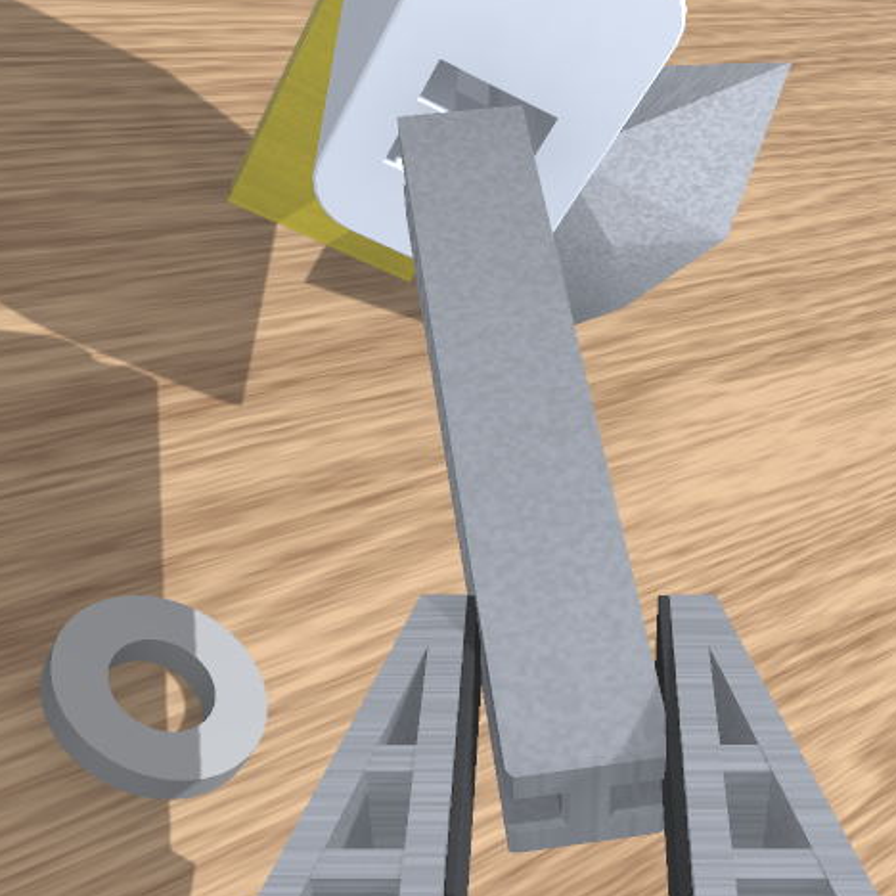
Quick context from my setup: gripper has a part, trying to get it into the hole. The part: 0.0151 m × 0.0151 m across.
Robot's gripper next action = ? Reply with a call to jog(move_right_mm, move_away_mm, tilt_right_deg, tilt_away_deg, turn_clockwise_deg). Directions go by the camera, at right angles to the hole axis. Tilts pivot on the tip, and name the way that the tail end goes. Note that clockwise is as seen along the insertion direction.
jog(0.8, 0.3, -10, -4, 29)

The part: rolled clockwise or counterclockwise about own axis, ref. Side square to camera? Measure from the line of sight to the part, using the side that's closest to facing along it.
clockwise

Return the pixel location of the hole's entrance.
(469, 140)

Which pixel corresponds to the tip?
(462, 159)

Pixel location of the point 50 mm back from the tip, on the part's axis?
(520, 456)

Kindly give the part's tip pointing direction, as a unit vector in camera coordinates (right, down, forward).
[-0.16, -0.80, 0.57]

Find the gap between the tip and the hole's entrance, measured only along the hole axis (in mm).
4.8 mm

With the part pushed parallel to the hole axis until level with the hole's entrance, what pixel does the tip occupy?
(463, 137)
